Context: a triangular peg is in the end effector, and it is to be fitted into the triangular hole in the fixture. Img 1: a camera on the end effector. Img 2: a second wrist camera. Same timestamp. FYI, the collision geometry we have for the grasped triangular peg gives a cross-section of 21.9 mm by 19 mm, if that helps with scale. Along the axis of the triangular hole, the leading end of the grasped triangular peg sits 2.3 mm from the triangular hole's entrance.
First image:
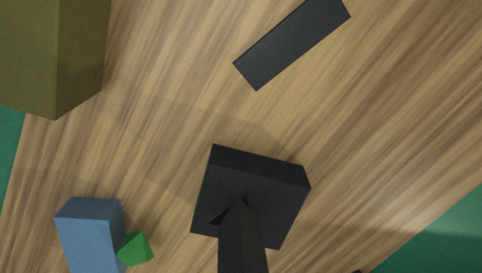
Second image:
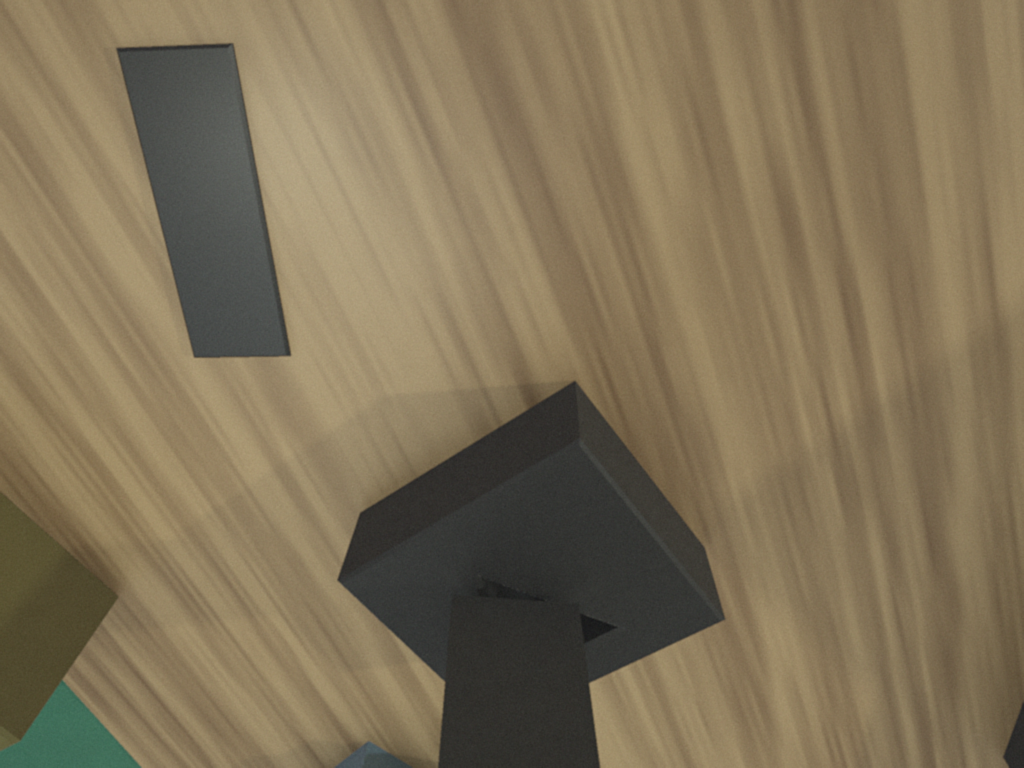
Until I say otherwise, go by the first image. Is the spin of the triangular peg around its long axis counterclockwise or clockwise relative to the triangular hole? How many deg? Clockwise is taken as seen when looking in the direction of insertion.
Counterclockwise, 18 deg

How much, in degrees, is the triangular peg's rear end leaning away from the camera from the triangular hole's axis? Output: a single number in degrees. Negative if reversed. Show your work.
If it were straight, the triangular peg would be seen about 44° from end-on
It's seen about 45° from end-on
Its rear end leans 45 - 44 = 1° away from the camera, so its leading end points towards the camera
=> +1

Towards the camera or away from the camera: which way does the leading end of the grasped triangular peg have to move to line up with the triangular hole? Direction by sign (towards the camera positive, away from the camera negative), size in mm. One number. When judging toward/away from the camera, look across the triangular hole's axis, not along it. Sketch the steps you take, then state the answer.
The first image: leading end at (239, 213), triangular hole at (235, 219)
The second image: leading end at (511, 622), triangular hole at (533, 635)
Let g be the gap along the axis, d the offset away from the first image's camera, and s the offset to the right in the first image
s ≈ 1.7 mm
In the first image it looks -2.8 mm out along the axis: 0.7 g + 0.71 d - 0.01 s = -2.8
In the second image it looks -3.8 mm across the axis (right is positive): 0.78 d + 0.63 s = -3.8
Solving: g = 2.4 mm, d = -6.2 mm
=> -6.2

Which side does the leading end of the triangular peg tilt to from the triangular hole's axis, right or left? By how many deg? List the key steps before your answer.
Leading end at (239, 213)
30 mm back along its center line: (243, 267)
If it were straight, that would be at (238, 266)
The difference has a component of 4.2 px right
At about 2.46 px/mm, that's 4.2 / 2.46 = 1.7 mm
Its rear end leans asin(1.7 / 30) = 3° that way, so its leading end points left
=> Left, 3 deg

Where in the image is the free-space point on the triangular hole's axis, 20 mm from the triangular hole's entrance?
(235, 251)

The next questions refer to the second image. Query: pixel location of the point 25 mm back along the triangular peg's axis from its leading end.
(514, 744)

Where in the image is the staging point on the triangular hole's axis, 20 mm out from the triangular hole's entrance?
(531, 730)

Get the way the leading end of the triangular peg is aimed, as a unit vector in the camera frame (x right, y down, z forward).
[-0.01, -0.43, 0.90]

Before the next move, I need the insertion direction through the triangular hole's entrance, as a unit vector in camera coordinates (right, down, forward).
[0.04, -0.46, 0.88]

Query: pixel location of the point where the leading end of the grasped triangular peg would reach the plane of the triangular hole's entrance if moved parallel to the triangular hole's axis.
(512, 613)

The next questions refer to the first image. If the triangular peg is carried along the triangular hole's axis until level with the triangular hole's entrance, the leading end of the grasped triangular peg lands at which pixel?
(239, 210)

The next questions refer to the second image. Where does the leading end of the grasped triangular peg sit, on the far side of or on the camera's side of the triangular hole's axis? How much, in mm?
Camera's side, 5.1 mm

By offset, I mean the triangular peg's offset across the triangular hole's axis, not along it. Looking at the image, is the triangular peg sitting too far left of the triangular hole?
Yes

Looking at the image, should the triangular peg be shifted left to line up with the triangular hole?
No

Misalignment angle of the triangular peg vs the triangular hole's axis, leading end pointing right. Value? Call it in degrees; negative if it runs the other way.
-3

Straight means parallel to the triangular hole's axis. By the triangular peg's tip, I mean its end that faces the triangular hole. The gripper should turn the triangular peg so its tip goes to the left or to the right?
So the tip goes to the right.
